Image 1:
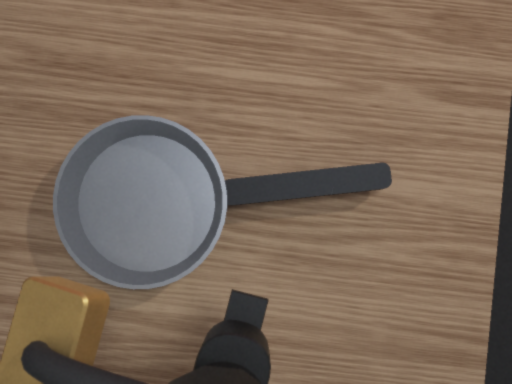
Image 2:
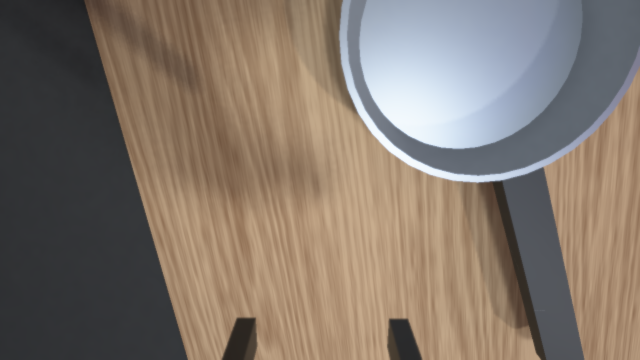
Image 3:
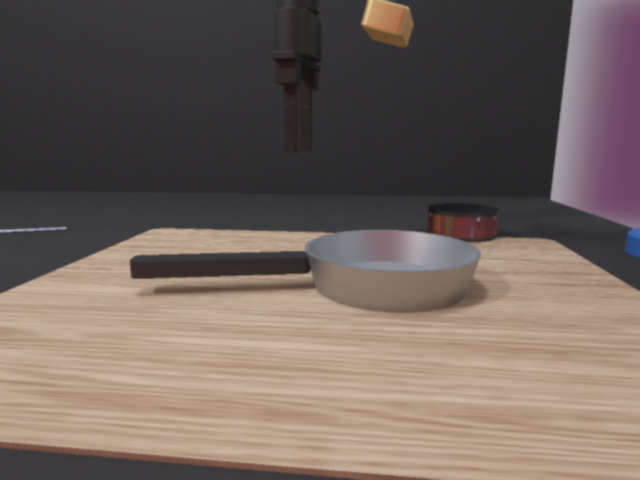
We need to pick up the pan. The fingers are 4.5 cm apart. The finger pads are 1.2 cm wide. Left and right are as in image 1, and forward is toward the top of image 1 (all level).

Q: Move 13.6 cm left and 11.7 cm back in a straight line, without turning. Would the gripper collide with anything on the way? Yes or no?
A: No
